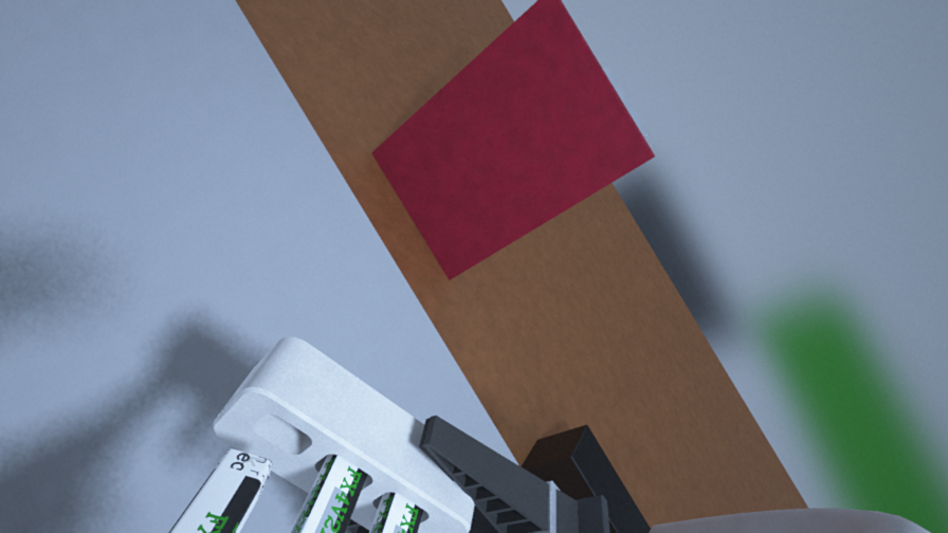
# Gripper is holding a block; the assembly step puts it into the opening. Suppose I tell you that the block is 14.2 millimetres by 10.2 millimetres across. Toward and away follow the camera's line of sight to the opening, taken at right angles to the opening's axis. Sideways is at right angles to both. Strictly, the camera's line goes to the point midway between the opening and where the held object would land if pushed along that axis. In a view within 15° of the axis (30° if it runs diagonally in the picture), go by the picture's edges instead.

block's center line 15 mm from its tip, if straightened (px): [219, 511]
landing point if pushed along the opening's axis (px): [271, 428]
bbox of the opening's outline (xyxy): [248, 409, 316, 458]
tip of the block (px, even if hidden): [247, 465]
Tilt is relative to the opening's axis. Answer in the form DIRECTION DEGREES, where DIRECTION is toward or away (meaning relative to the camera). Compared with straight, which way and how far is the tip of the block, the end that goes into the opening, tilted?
away 18
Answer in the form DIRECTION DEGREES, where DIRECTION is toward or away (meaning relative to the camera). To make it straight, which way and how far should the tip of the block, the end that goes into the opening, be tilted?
toward 18
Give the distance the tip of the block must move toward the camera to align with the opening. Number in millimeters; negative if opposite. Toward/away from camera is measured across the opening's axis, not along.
0
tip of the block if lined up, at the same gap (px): [259, 472]
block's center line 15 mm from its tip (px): [224, 502]
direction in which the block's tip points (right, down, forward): [0.00, -0.31, 0.95]
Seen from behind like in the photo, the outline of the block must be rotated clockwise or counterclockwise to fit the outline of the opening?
clockwise
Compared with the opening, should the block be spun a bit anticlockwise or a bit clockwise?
clockwise
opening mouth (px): [282, 434]
